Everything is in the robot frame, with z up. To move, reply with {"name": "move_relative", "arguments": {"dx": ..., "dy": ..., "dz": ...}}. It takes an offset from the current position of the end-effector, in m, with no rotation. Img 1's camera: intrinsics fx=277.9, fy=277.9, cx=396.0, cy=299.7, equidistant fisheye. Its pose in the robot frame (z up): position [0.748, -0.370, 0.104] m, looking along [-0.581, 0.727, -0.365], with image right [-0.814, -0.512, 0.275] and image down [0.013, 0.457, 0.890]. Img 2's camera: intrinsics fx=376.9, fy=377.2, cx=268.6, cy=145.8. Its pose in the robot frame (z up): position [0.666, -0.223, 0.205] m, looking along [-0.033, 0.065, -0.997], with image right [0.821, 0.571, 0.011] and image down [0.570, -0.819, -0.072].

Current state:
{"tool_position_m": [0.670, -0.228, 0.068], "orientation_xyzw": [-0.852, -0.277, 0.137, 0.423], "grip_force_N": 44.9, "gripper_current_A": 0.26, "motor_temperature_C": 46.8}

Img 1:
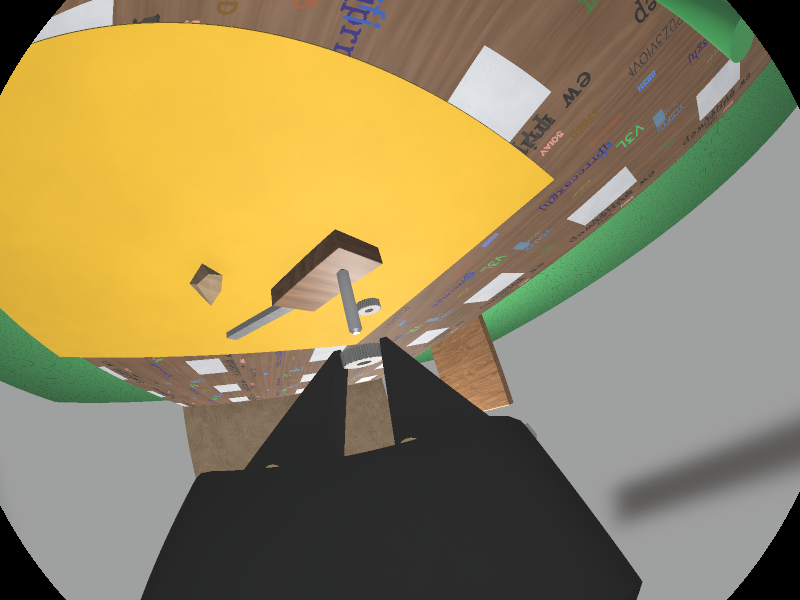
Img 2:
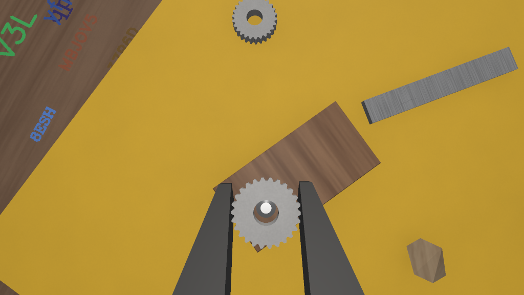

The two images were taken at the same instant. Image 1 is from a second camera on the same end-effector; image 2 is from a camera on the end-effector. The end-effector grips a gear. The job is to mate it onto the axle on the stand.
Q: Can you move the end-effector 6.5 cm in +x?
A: {"name": "move_relative", "arguments": {"dx": 0.065, "dy": 0.000, "dz": 0.000}}
